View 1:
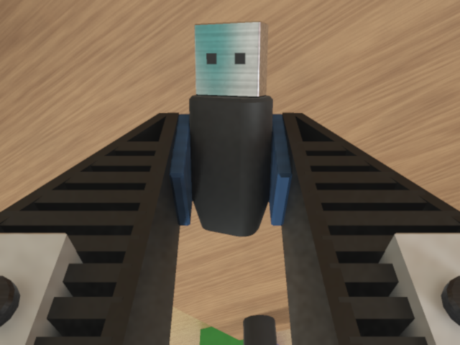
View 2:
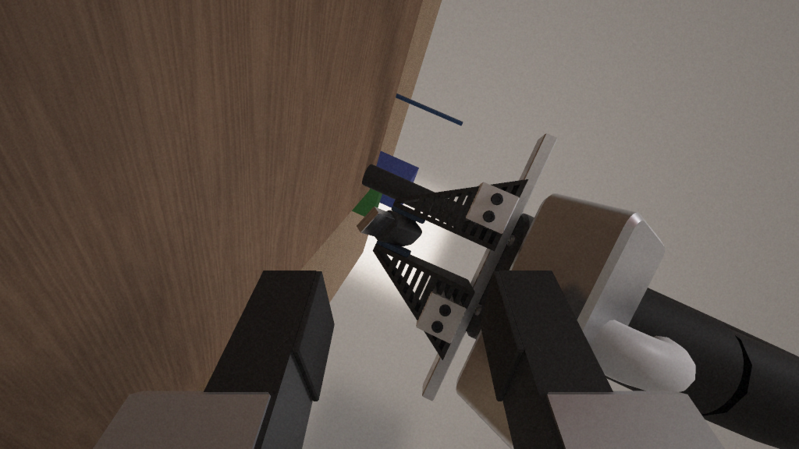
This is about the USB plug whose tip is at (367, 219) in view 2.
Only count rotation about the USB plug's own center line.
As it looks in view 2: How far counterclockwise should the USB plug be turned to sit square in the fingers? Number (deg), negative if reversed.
23.6
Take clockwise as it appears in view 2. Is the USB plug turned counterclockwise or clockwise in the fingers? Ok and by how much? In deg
Clockwise, 23.6 degrees
